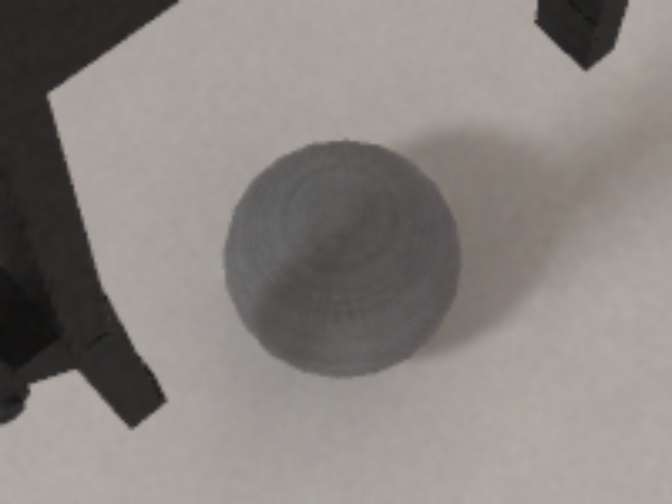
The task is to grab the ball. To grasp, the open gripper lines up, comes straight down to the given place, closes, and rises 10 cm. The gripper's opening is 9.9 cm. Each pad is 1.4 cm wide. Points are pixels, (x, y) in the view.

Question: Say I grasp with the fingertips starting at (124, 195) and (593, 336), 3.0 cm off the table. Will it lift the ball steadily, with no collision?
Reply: Yes.
